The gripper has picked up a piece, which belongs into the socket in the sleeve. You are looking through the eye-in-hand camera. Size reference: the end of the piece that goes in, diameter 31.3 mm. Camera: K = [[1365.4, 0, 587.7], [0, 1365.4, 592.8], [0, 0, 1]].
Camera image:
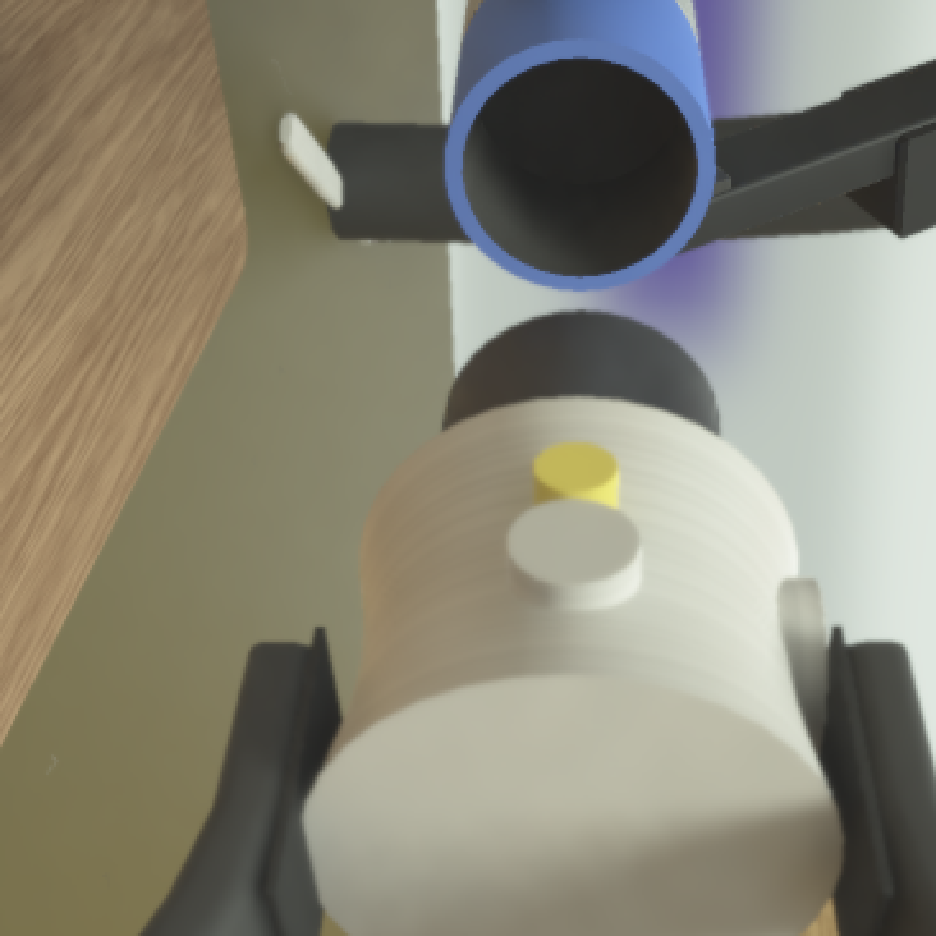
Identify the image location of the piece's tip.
(581, 424)
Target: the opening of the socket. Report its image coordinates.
(580, 173)
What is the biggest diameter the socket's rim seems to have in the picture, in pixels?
235 px
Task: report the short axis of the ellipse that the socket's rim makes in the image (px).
218 px
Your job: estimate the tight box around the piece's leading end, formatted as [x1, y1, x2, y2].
[452, 310, 711, 524]
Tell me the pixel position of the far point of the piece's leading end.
(582, 525)
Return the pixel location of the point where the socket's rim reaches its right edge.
(697, 173)
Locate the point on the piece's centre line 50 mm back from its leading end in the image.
(574, 754)
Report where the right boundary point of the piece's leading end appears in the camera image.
(711, 425)
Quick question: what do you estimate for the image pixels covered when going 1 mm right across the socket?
7.4
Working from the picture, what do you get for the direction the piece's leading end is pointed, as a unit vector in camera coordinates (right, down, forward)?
[0.01, -0.67, 0.74]
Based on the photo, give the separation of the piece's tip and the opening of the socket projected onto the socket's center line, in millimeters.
45 mm
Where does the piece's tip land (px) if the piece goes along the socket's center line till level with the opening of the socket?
(581, 221)
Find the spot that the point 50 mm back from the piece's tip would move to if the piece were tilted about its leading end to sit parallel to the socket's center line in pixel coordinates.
(583, 772)
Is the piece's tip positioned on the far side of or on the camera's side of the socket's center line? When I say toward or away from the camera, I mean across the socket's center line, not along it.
Far side
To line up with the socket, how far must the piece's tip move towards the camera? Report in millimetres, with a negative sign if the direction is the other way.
7
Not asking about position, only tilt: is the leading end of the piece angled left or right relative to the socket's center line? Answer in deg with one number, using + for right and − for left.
1
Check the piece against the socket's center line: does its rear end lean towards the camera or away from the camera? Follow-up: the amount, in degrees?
Towards, 3°
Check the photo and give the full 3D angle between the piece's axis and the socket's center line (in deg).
3°
